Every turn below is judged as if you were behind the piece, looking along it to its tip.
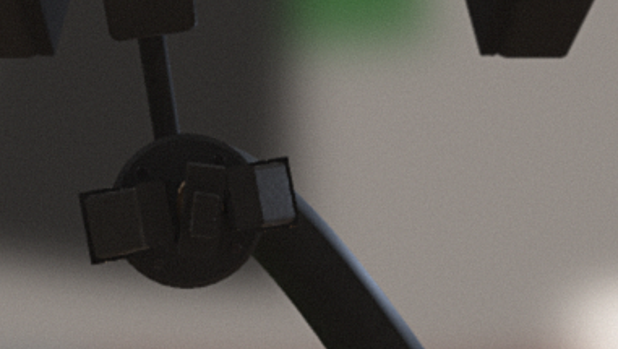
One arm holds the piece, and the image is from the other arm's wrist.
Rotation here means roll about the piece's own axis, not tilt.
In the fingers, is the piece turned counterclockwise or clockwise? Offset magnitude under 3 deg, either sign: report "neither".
Counterclockwise

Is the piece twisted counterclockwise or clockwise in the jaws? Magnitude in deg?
Counterclockwise, 16 deg
